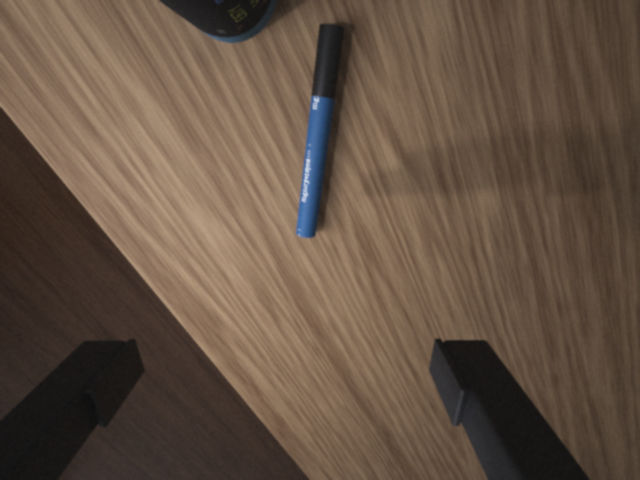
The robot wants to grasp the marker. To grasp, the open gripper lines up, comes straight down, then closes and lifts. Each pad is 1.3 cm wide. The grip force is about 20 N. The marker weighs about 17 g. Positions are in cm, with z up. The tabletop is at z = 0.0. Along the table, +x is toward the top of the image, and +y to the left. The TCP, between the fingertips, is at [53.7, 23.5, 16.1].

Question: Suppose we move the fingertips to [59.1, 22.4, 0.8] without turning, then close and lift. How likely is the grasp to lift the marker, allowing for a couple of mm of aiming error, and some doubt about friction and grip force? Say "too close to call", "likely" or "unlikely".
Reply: too close to call
